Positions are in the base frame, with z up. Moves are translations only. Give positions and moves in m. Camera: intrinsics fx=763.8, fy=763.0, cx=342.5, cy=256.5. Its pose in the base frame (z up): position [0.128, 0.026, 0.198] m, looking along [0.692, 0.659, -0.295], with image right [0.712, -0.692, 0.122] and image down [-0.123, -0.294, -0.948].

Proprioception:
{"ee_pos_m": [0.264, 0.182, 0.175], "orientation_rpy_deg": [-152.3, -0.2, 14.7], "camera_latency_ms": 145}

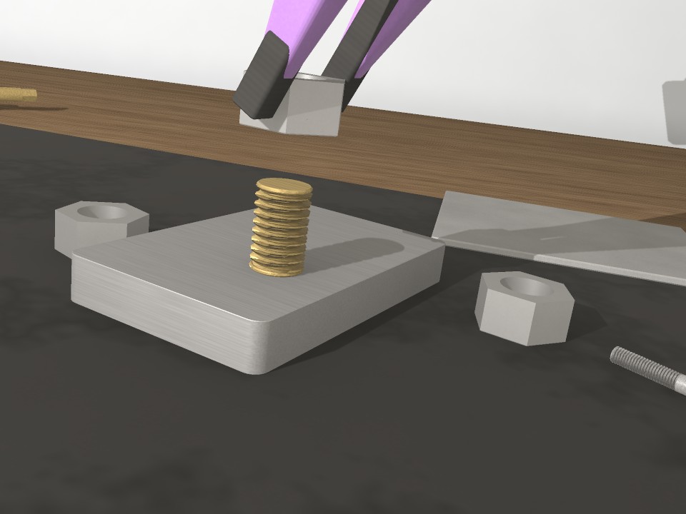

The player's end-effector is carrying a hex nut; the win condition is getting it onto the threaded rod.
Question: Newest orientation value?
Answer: [-152.3, -0.2, 14.7]
